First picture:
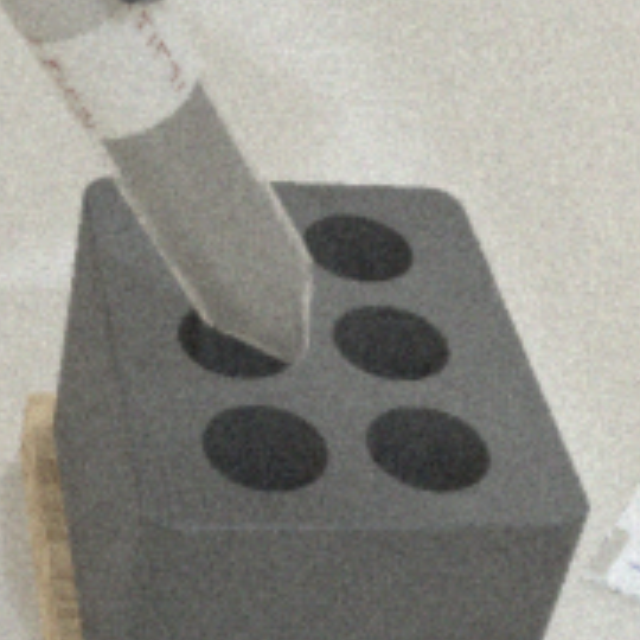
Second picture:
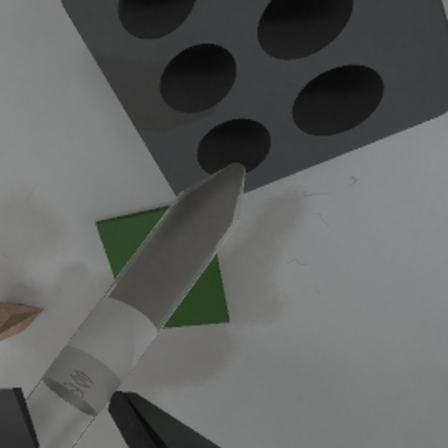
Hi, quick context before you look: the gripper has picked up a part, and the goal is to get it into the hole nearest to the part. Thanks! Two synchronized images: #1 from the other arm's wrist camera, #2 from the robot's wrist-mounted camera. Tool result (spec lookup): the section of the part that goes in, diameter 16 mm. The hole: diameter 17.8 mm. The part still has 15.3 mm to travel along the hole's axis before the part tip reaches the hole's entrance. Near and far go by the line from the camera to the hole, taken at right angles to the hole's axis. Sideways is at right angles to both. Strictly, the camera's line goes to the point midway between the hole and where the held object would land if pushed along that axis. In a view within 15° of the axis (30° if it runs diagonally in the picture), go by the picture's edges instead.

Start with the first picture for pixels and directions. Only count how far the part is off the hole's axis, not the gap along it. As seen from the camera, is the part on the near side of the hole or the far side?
far
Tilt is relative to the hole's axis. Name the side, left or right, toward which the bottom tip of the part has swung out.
right
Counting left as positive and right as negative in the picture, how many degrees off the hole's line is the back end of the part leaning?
29°
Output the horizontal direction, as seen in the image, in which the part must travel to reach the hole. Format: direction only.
left
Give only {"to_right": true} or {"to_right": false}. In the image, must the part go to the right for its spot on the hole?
{"to_right": false}
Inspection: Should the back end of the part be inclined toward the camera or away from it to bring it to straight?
The back end should be inclined 16° away from the camera.
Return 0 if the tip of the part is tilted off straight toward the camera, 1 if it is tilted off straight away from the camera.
1
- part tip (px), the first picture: [294, 350]
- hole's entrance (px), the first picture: [265, 447]
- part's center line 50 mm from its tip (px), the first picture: [135, 87]
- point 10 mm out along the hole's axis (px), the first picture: [277, 392]
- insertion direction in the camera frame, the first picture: [-0.17, 0.77, 0.61]
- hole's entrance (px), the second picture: [232, 149]
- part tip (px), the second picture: [237, 168]
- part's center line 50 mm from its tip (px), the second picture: [127, 318]
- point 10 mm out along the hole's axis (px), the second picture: [233, 167]
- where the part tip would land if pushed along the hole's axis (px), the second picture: [236, 139]
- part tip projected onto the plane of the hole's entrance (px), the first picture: [275, 436]
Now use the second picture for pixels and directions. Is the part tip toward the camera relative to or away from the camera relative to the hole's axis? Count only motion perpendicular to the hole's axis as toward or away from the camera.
toward
